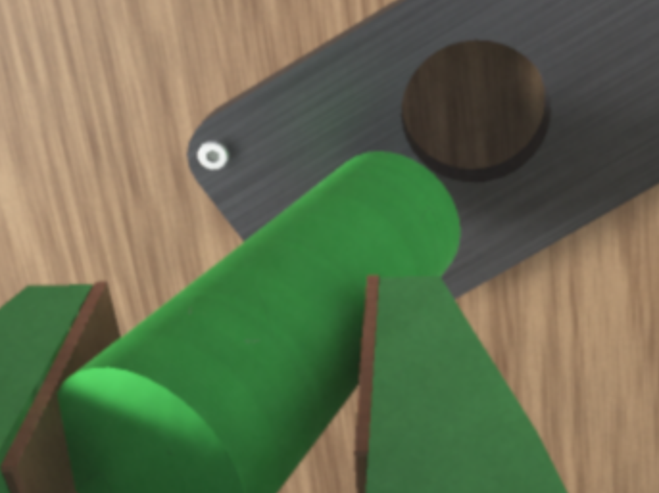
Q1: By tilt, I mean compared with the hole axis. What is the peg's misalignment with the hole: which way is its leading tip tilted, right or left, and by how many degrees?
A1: Right, 24.6 degrees
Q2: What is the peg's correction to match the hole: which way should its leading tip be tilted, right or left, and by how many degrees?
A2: Left, 24.6 degrees
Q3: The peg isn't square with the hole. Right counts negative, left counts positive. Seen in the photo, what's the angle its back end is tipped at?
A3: 24.6°
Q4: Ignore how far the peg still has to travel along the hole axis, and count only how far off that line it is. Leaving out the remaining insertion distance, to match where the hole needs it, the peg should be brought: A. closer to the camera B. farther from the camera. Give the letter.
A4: A
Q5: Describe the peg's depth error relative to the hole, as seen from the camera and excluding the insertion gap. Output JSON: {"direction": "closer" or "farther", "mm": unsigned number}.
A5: {"direction": "farther", "mm": 11.1}
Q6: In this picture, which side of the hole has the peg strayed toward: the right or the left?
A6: It has strayed toward the left.
